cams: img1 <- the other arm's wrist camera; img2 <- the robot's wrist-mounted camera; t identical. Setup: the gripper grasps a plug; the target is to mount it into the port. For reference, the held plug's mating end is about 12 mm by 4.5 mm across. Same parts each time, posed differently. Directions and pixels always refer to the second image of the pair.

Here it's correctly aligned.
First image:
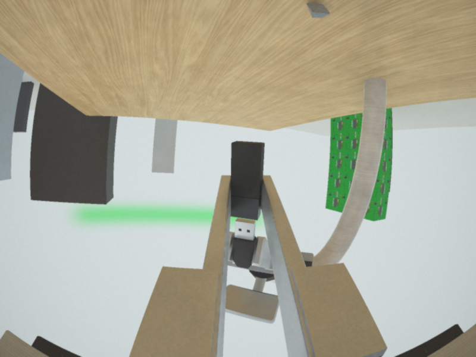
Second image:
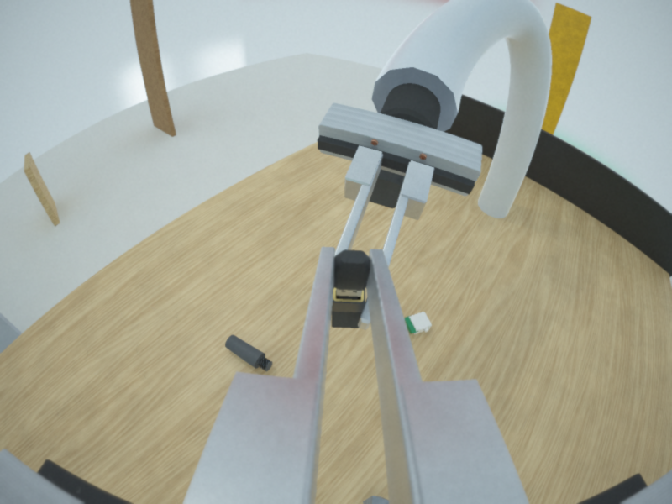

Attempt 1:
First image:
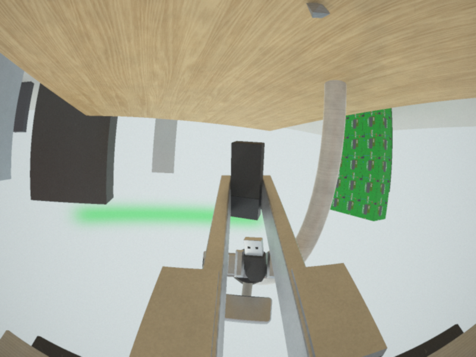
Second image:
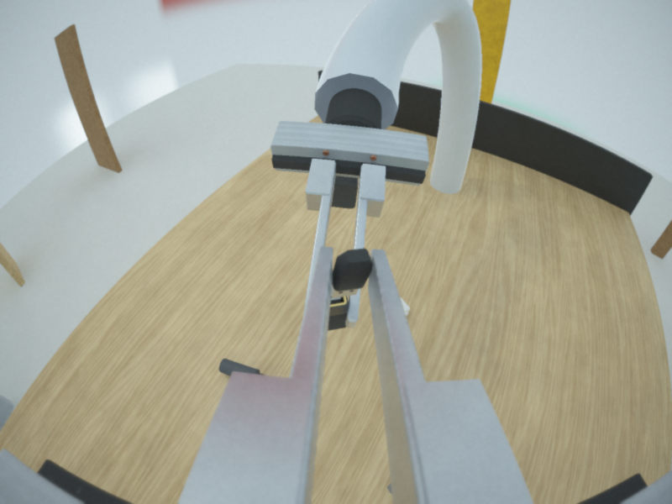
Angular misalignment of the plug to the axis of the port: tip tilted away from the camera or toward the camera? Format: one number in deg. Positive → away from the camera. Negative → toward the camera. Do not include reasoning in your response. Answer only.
-2
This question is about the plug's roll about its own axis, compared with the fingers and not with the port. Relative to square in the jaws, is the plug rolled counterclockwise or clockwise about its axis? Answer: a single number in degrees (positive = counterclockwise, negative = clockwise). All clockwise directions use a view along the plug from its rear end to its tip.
+15
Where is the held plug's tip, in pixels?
x=343, y=292
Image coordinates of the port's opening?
x=332, y=299

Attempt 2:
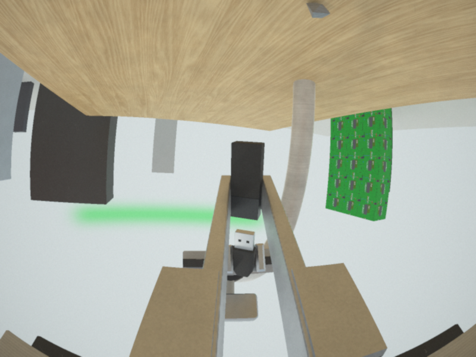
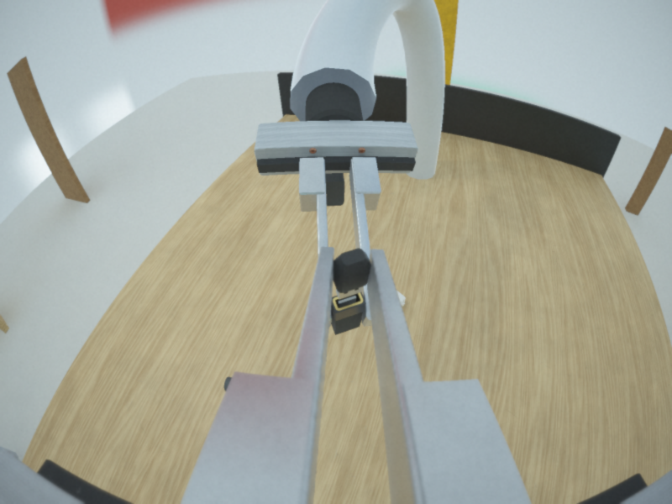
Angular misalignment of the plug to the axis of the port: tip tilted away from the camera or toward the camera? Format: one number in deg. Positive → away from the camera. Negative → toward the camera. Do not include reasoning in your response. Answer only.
0
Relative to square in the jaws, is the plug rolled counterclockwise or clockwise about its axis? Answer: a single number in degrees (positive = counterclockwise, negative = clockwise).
+22
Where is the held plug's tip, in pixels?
x=349, y=291
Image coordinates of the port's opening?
x=348, y=300

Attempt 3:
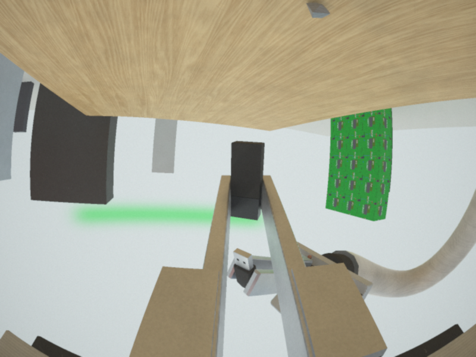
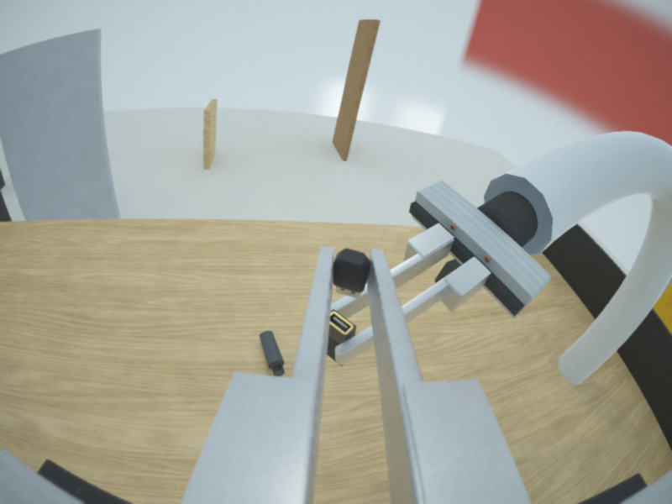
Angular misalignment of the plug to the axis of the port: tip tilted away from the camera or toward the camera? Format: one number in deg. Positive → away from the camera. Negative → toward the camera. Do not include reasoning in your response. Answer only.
+12
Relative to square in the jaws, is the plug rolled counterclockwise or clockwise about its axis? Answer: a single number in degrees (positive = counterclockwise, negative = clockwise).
-15
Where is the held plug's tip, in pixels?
x=348, y=291
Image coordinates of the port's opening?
x=339, y=322

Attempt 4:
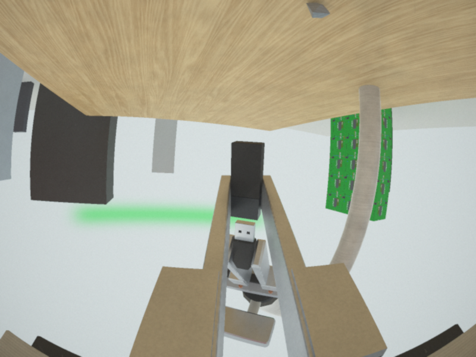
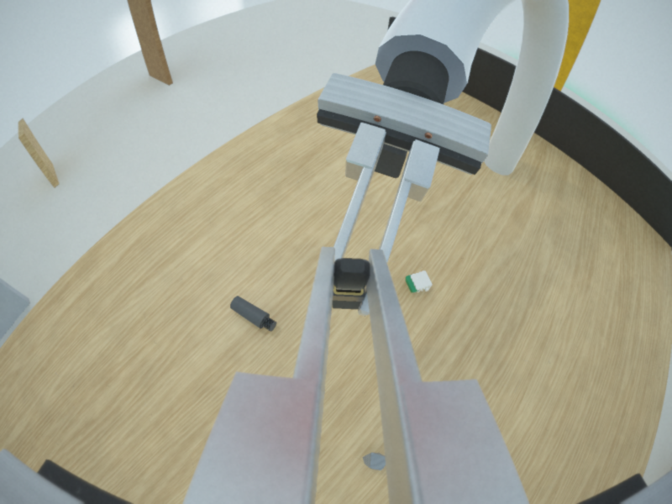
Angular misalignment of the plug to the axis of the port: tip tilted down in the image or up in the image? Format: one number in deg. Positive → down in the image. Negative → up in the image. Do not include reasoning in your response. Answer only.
0
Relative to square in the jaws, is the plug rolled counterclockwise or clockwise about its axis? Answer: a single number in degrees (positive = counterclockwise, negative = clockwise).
0
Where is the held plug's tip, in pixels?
x=349, y=285
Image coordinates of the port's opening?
x=348, y=287
